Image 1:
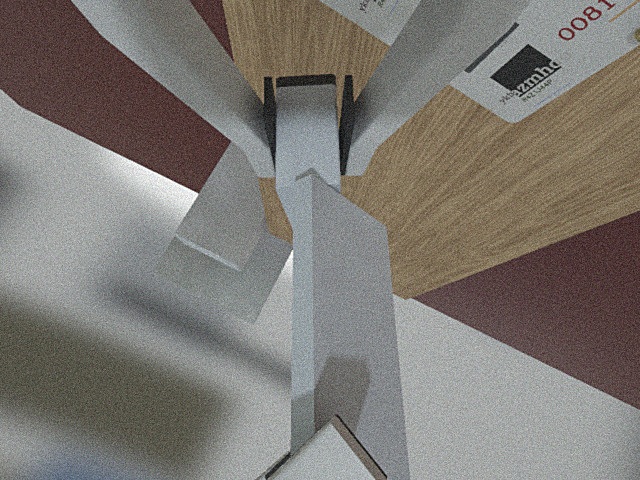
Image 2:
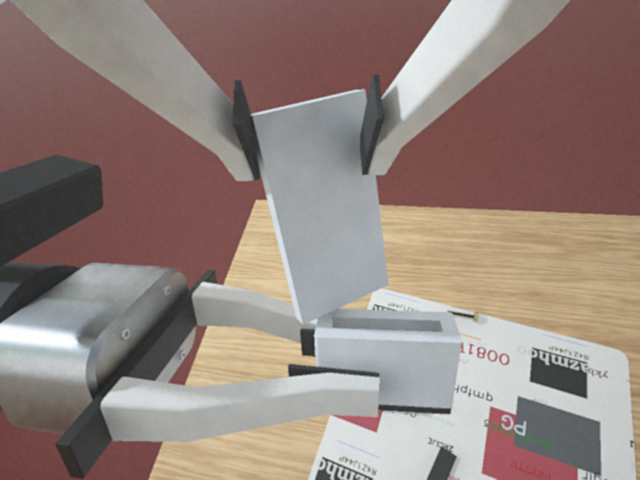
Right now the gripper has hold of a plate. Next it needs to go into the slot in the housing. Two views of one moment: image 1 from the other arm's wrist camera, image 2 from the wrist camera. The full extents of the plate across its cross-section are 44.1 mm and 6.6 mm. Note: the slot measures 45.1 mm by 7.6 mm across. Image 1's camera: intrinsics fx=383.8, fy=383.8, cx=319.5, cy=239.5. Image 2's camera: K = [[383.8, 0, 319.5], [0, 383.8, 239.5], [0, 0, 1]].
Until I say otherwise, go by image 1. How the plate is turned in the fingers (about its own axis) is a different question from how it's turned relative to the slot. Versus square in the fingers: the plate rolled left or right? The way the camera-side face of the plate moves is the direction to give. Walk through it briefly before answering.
Across its tip, its midline runs from (337, 209) to (354, 203)
Square in the fingers, that would run from (335, 207) to (355, 205)
So it's rolled about 26° left
=> Left
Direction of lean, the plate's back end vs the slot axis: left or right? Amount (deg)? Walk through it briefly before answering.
Tip at (345, 206)
50 mm back along its center line: (353, 368)
If it were straight, that would be at (353, 368)
The difference has a component of 1.0 px left
At about 3.55 px/mm, that's 1.0 / 3.55 = 0.3 mm
Its back end leans asin(0.3 / 50) = 0° that way
=> 0°
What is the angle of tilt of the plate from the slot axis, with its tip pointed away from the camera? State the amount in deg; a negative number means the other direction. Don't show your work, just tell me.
8
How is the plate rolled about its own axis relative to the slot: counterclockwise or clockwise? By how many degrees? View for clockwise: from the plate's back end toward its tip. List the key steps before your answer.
Across its tip, its midline runs from (337, 209) to (354, 203)
Matched to the slot, that would run from (335, 206) to (355, 206)
So it's rolled about 34° counterclockwise
=> 34° counterclockwise
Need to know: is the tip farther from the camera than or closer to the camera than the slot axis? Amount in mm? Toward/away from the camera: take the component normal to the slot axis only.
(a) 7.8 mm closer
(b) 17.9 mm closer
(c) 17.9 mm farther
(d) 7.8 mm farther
b
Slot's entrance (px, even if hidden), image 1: (314, 216)
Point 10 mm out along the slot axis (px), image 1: (314, 242)
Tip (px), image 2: (344, 301)
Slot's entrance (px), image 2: (385, 324)
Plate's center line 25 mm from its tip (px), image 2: (335, 251)
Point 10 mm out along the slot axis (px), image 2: (386, 304)
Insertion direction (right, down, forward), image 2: [0.04, 0.90, 0.42]
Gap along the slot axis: 3.1 mm
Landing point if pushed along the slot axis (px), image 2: (344, 307)
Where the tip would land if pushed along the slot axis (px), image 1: (344, 197)
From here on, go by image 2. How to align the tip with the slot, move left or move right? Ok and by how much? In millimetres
17.8 mm right
